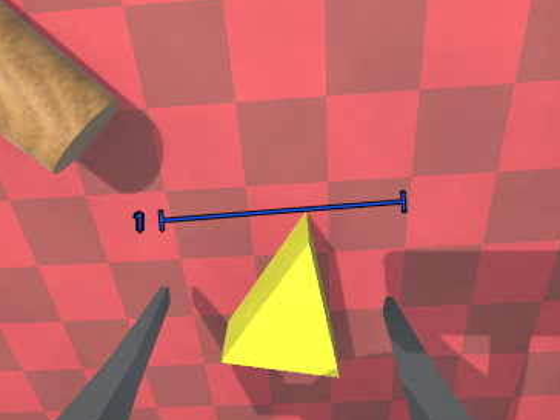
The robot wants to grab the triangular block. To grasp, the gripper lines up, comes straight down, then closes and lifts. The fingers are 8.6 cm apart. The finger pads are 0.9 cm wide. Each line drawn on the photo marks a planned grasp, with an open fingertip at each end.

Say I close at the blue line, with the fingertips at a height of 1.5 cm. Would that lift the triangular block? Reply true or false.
false
